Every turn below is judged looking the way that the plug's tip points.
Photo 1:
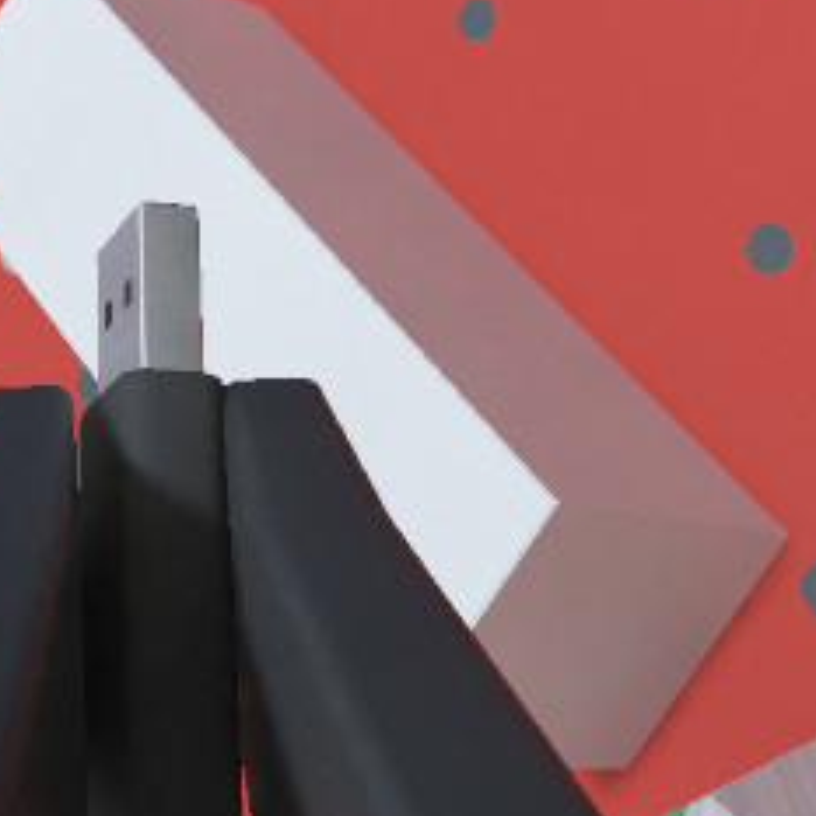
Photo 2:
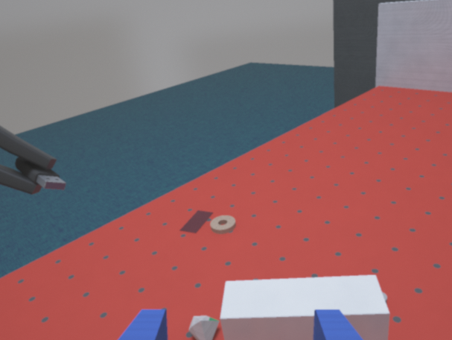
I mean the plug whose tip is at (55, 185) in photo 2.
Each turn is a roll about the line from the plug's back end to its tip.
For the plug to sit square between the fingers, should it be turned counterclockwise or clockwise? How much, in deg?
counterclockwise, 15 degrees

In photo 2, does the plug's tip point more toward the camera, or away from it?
toward
